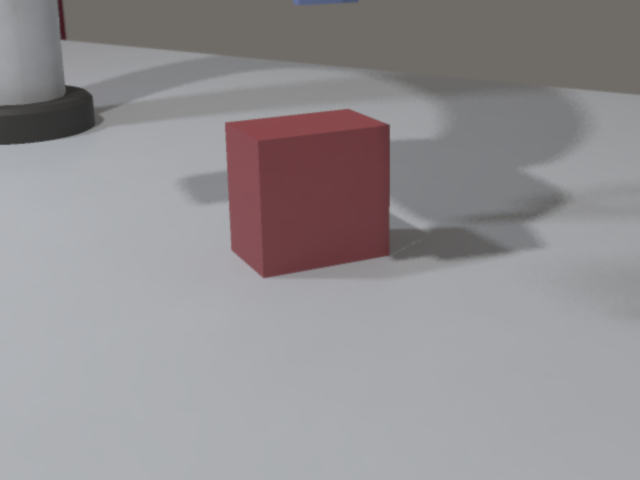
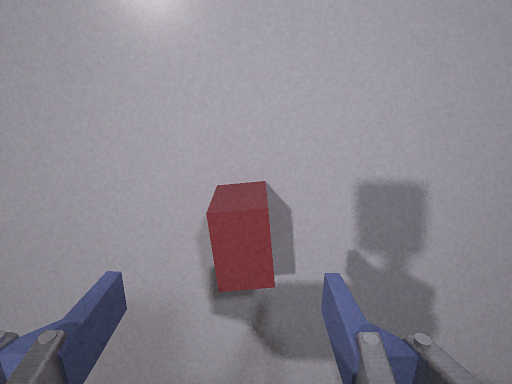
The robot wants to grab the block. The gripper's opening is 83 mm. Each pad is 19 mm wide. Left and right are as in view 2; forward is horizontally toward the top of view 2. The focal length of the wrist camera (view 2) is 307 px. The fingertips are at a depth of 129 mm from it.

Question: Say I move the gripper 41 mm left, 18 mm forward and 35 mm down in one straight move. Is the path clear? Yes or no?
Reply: Yes

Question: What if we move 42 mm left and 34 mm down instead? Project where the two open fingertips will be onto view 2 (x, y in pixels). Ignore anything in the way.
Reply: (70, 249) and (229, 250)

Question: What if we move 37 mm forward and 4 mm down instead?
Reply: (115, 205) and (326, 207)
